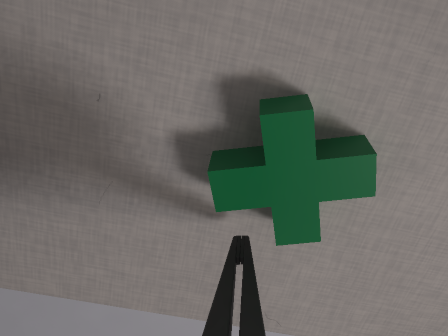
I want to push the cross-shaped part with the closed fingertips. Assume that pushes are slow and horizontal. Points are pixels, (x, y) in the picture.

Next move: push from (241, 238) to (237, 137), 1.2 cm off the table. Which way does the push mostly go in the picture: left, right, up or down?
up

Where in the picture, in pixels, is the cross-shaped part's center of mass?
(291, 172)

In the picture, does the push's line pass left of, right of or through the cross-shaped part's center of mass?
Left of it

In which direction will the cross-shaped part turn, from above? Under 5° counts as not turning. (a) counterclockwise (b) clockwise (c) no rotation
b
